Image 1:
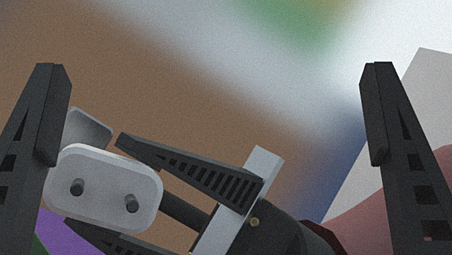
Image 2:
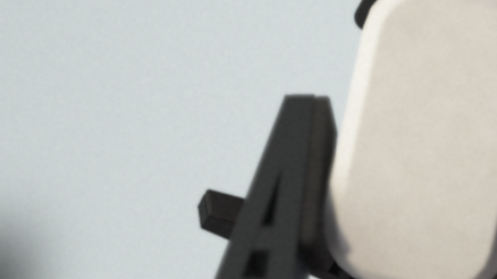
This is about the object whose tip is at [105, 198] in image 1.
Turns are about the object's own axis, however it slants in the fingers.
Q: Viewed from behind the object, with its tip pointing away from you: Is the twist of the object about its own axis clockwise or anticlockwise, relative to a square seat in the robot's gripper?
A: clockwise
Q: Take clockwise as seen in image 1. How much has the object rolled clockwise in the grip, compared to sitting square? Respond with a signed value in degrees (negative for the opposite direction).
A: -13
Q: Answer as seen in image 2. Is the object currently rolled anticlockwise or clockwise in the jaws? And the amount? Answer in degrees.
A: clockwise, 13 degrees
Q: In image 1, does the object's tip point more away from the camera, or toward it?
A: toward
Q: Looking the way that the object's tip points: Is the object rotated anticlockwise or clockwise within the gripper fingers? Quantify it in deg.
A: clockwise, 13 degrees
